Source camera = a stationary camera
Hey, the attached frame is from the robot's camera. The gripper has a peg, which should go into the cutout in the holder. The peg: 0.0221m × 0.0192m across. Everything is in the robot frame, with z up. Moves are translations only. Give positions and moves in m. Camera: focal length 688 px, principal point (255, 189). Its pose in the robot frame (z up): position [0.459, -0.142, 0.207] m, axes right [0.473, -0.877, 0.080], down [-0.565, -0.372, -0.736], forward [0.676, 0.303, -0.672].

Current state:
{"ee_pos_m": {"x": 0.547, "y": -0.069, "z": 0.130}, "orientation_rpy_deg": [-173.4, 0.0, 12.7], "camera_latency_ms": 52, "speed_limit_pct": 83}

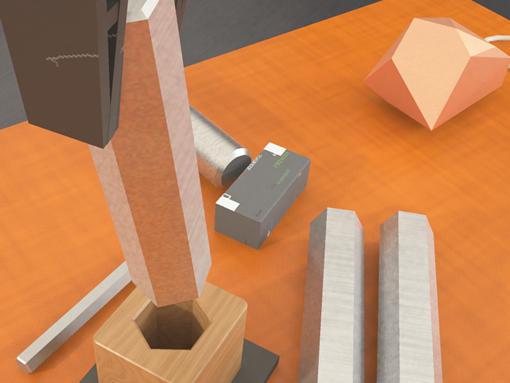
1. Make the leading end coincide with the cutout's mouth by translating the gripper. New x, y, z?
{"x": 0.548, "y": -0.068, "z": 0.108}
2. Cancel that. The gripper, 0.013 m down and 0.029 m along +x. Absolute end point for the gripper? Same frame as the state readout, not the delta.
{"x": 0.576, "y": -0.069, "z": 0.117}
